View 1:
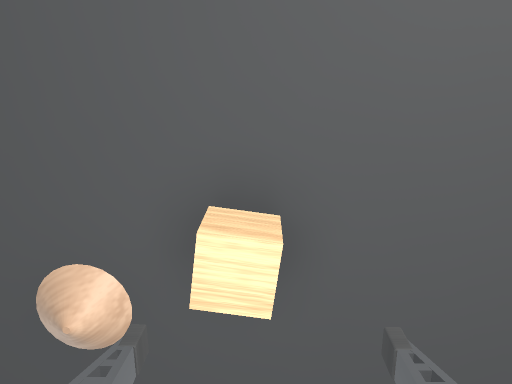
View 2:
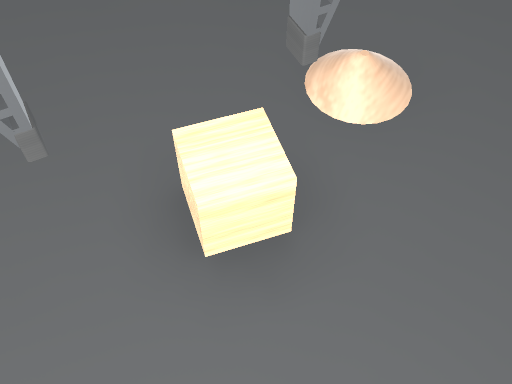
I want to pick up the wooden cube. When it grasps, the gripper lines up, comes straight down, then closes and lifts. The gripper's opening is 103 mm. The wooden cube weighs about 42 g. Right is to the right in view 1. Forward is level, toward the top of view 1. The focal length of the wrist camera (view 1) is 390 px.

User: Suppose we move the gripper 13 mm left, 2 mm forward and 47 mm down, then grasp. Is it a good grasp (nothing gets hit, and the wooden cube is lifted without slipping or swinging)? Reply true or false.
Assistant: true

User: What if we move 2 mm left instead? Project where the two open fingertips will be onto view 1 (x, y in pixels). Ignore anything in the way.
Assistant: [144, 338] and [378, 341]

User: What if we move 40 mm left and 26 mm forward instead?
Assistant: [51, 285] and [292, 287]

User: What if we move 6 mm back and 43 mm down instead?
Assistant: [171, 298] and [358, 300]
